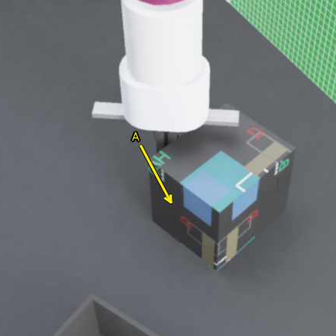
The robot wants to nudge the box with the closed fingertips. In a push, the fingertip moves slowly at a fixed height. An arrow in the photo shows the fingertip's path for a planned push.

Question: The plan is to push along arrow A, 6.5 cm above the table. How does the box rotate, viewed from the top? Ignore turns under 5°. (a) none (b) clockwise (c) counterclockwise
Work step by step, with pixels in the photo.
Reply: The push goes from (140, 145) to (170, 202).
In the photo, it goes mostly down.
The center of mass is at (221, 185). Projected to the push's height, it's at (222, 171).
The push's line passes left of the center of mass.
Pushing down, left of the center of mass, turns it counterclockwise.
Answer: c
